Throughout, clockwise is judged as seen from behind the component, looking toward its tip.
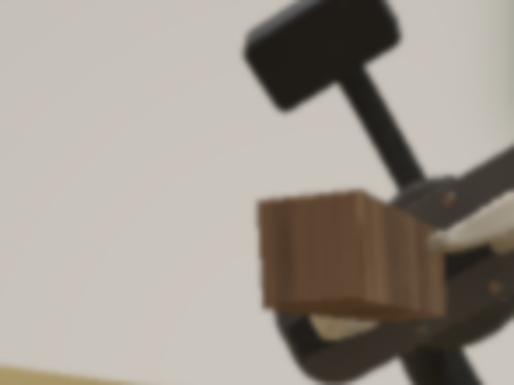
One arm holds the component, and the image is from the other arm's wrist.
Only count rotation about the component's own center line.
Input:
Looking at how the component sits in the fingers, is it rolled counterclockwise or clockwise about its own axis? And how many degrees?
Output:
Counterclockwise, 24°

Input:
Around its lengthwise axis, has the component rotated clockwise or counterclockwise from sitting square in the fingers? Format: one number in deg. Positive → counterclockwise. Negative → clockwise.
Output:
24
